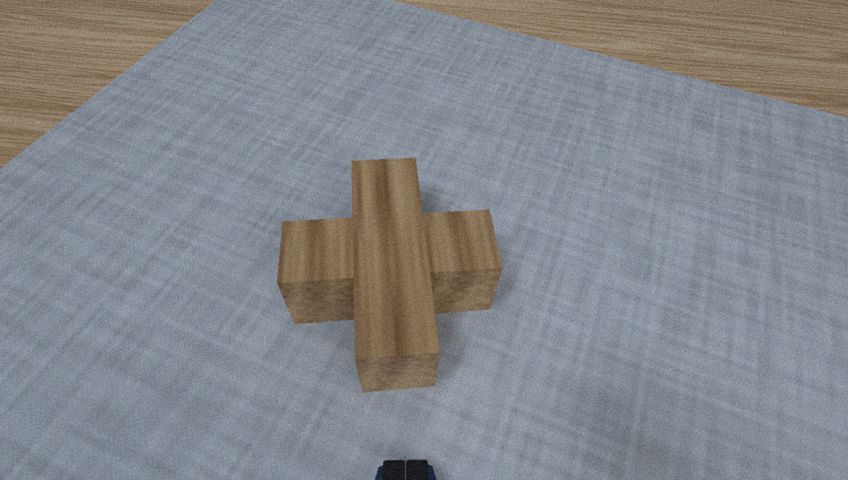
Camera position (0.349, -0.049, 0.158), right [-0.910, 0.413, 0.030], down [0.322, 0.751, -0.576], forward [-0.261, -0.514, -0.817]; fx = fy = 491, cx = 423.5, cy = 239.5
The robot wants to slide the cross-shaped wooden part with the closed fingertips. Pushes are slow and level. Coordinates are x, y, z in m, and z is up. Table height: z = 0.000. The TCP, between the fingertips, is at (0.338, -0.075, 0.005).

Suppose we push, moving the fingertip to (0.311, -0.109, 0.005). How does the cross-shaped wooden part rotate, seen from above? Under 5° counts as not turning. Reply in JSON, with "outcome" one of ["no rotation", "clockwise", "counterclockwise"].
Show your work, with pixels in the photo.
The push goes from (405, 469) to (439, 332).
In the photo, it goes mostly up.
The center of mass is at (390, 267). Projected to the push's height, it's at (391, 281).
The push's line passes right of the center of mass.
Pushing up, right of the center of mass, turns it counterclockwise.
Answer: {"outcome": "counterclockwise"}
